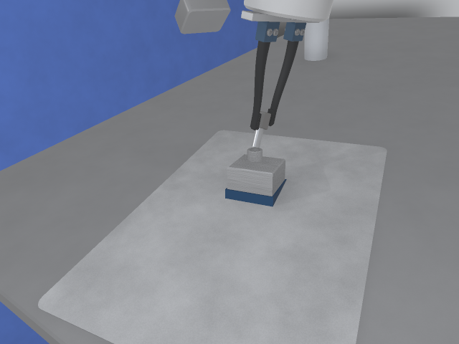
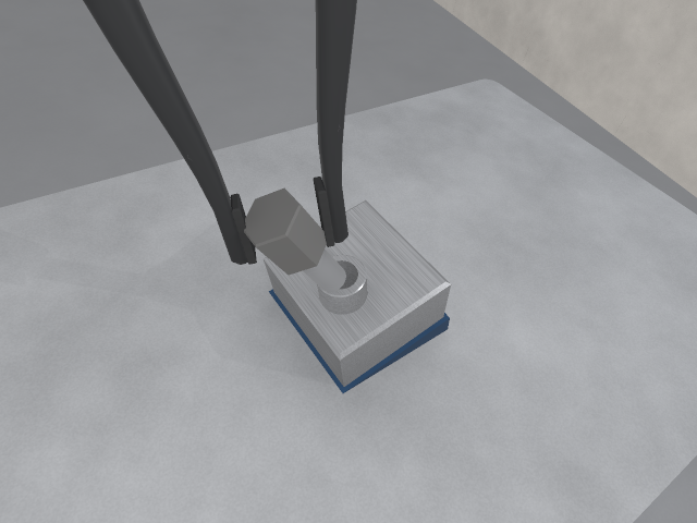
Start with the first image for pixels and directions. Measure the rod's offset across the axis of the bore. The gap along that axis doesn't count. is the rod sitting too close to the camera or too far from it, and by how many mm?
too far from the camera, 3.5 mm

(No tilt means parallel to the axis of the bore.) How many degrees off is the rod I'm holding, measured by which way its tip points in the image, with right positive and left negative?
-13°

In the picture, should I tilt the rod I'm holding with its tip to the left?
No

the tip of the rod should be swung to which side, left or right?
right

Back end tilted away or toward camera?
away

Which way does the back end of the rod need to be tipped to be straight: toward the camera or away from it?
The back end needs to be tipped toward the camera.
